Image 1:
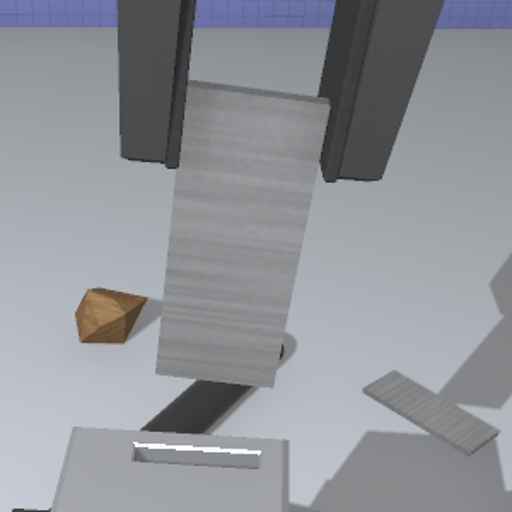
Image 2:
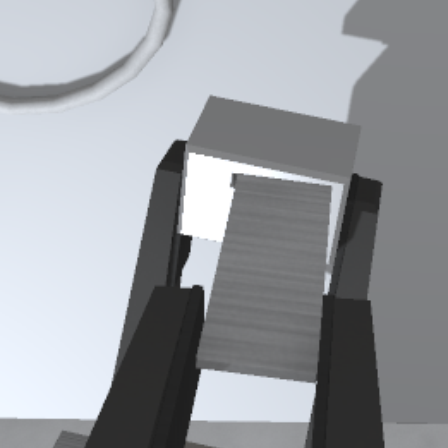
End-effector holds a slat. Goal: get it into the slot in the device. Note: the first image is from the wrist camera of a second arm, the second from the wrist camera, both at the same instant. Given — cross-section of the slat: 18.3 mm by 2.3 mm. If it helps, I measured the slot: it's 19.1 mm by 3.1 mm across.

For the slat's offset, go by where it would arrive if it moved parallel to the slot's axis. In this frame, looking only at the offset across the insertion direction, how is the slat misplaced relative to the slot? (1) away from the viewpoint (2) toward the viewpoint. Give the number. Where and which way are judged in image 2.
2
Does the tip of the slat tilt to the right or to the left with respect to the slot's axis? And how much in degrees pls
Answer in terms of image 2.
Left, 5°
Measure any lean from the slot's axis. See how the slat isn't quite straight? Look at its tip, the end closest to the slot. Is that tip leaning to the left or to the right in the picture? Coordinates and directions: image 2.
Left
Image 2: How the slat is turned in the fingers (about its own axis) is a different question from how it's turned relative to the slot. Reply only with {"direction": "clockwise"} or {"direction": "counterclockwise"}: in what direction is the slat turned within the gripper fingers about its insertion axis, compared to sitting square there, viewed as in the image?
{"direction": "clockwise"}
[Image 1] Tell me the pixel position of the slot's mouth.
(197, 456)
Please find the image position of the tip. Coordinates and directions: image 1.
(214, 377)
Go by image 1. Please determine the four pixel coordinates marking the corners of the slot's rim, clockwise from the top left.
(136, 445), (259, 452), (258, 467), (133, 459)
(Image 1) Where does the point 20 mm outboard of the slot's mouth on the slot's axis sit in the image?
(198, 357)
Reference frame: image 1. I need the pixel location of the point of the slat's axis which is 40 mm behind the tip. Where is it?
(249, 149)
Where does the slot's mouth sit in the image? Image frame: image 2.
(277, 189)
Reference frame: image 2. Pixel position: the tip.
(284, 183)
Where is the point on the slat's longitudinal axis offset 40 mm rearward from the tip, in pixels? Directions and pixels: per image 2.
(262, 332)
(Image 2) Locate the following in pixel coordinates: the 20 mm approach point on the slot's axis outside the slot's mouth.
(258, 251)
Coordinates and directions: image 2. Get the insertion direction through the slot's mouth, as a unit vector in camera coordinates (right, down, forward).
[0.13, -0.47, 0.87]
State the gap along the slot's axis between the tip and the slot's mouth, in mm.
9 mm
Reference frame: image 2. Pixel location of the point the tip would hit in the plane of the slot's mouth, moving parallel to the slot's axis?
(292, 158)
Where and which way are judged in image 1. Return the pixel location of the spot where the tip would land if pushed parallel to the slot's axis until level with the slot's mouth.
(213, 418)
